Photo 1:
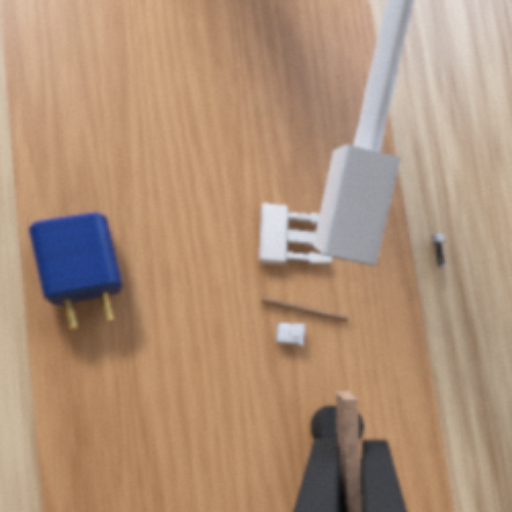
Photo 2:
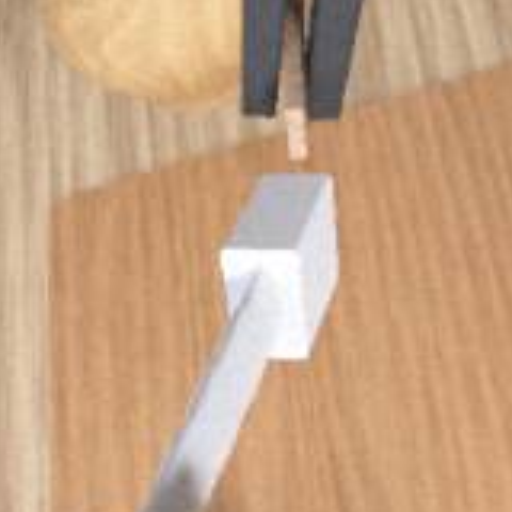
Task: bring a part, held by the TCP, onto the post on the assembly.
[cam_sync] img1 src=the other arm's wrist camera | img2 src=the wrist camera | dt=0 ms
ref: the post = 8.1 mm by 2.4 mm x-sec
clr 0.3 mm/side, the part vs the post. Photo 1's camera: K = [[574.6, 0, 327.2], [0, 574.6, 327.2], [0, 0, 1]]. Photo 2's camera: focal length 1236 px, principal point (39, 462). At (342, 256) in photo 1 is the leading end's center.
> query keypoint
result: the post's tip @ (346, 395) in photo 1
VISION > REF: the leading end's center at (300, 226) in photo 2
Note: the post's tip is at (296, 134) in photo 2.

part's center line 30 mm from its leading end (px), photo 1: (385, 66)
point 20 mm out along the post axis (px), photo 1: (342, 281)
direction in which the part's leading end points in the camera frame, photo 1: [-0.22, 0.96, 0.20]
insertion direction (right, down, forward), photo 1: [0.04, 1.00, 0.05]
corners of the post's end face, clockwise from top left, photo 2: (284, 110), (302, 108), (308, 157), (290, 159)
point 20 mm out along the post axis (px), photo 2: (298, 233)
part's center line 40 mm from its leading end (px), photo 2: (204, 440)
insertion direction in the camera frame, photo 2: [0.12, -0.78, 0.61]
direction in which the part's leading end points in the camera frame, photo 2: [0.38, -0.65, 0.66]
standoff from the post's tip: 23.9 mm
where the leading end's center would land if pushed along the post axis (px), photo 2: (297, 106)
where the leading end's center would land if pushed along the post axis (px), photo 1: (347, 400)
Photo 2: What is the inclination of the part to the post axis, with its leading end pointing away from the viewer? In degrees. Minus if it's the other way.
10
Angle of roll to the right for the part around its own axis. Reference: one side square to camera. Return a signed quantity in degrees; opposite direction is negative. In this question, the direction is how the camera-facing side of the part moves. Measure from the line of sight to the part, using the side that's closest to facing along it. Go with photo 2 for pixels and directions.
-25
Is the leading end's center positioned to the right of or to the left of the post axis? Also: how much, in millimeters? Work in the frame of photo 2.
right, 0.2 mm
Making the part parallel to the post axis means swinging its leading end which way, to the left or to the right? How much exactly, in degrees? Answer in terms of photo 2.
left, 14°
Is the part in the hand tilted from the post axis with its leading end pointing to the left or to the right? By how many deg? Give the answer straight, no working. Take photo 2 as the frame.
right, 14°
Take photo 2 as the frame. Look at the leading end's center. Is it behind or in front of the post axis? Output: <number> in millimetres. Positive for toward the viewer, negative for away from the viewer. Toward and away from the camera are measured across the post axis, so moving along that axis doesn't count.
4.5
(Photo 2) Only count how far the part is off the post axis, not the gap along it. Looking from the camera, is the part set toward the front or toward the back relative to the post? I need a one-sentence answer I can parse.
It is set toward the front.
